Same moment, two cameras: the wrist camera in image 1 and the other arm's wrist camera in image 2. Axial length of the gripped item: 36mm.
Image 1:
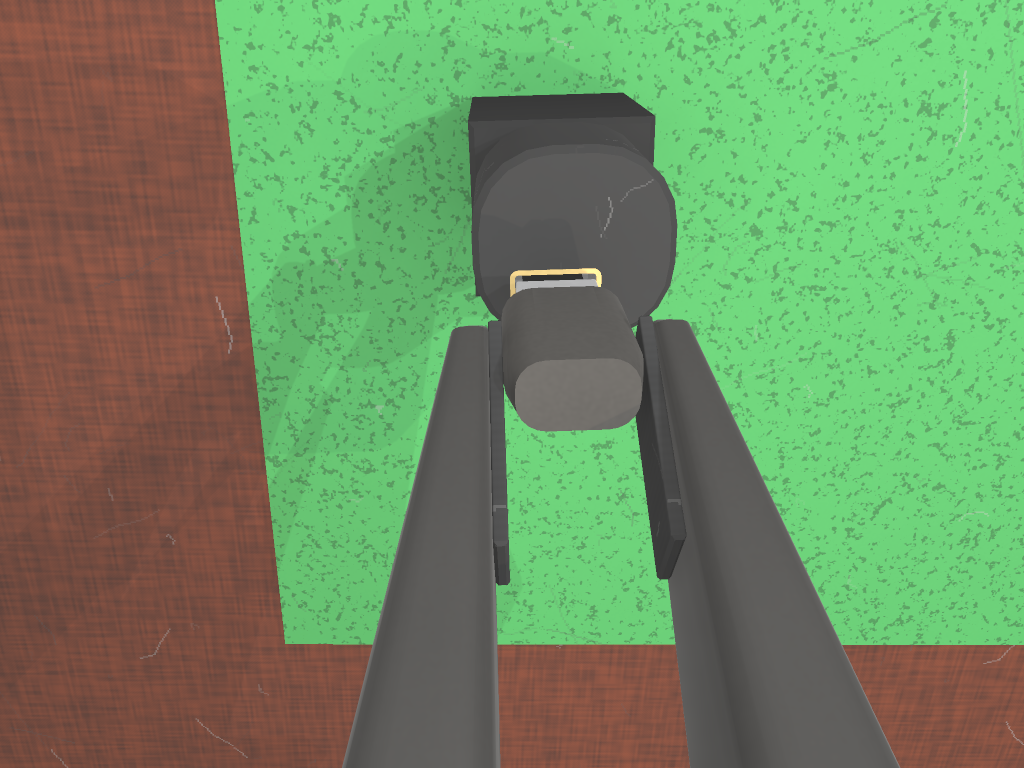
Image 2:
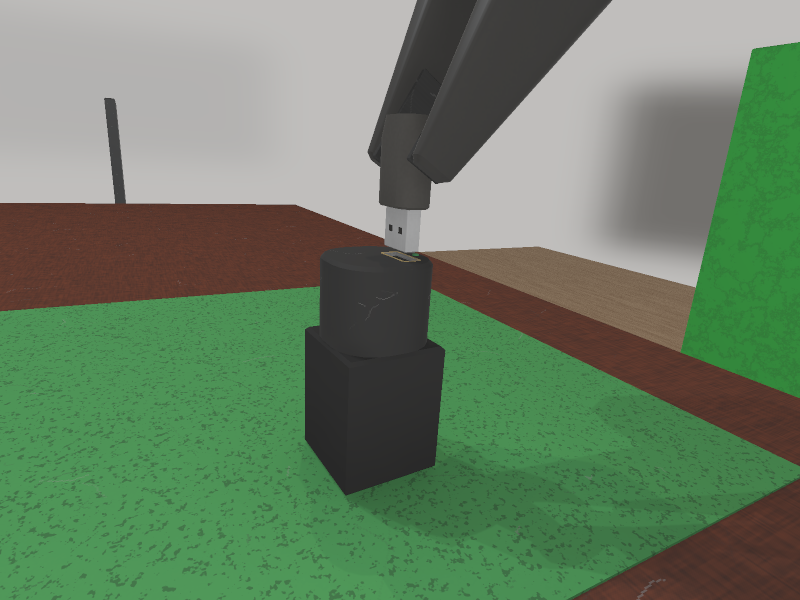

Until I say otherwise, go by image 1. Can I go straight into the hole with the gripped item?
Yes. It's lined up and straight, so push it straight in.
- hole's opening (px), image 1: (555, 289)
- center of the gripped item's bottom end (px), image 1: (556, 294)
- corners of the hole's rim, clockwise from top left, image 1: (514, 275), (596, 273), (595, 303), (515, 306)
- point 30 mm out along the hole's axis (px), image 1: (572, 366)
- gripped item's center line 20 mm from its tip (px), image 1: (566, 342)
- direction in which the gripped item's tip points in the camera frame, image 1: [-0.02, -0.41, 0.91]
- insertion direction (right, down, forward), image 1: [-0.02, -0.41, 0.91]
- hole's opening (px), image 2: (400, 256)
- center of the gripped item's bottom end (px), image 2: (400, 248)
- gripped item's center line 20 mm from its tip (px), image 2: (405, 177)
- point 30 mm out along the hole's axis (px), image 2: (406, 148)
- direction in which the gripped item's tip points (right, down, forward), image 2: [-0.06, 0.96, 0.28]
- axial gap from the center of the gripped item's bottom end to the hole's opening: 2 mm
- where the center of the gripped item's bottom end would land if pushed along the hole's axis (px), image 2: (400, 256)
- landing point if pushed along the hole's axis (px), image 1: (555, 289)
